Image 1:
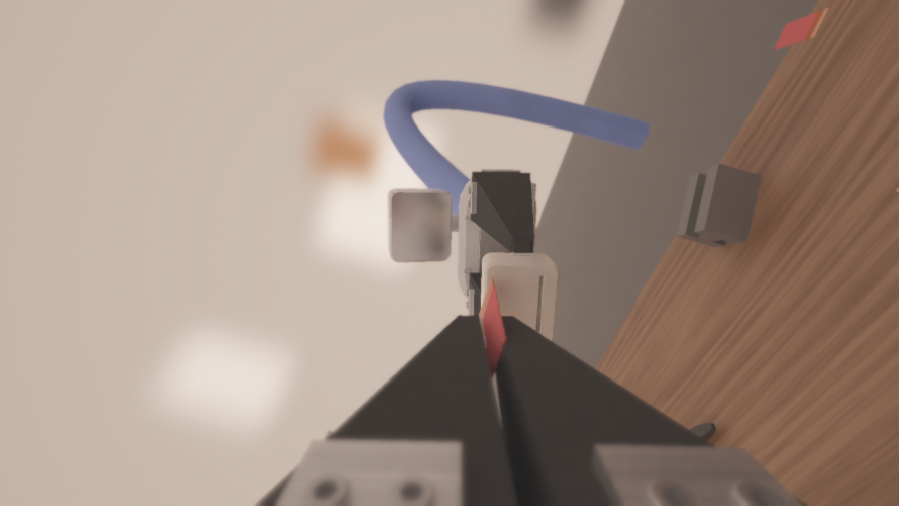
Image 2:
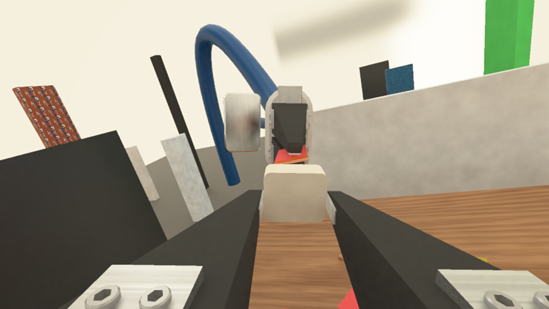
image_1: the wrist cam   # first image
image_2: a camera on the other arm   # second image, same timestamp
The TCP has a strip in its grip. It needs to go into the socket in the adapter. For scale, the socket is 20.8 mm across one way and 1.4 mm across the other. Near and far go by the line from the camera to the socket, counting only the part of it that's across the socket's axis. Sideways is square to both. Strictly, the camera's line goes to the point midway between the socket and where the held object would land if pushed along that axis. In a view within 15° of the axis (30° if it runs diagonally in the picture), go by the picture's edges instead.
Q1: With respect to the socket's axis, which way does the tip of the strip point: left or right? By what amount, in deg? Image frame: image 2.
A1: Left, 4 deg

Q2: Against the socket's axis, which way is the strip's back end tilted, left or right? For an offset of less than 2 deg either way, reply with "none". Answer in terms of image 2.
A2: Right

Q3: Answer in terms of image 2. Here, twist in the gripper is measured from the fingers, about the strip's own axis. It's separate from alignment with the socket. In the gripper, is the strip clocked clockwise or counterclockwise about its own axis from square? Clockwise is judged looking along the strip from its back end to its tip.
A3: Clockwise

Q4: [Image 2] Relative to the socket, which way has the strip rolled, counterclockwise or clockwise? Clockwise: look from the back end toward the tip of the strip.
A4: Clockwise

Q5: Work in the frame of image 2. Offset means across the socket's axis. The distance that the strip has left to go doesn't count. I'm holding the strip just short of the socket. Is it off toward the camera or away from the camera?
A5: It's off toward the camera.

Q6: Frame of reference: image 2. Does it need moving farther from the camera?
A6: Yes.
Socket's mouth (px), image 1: [539, 304]
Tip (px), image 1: [483, 301]
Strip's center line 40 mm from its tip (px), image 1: [492, 369]
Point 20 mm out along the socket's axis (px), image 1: [553, 328]
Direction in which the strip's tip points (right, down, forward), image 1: [0.01, -0.31, 0.95]
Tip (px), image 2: [290, 163]
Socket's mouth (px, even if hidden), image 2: [291, 197]
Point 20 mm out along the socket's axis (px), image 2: [290, 184]
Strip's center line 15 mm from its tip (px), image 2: [291, 156]
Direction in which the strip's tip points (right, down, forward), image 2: [-0.07, 0.25, -0.96]
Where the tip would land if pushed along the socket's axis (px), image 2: [290, 163]
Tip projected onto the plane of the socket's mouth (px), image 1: [483, 300]
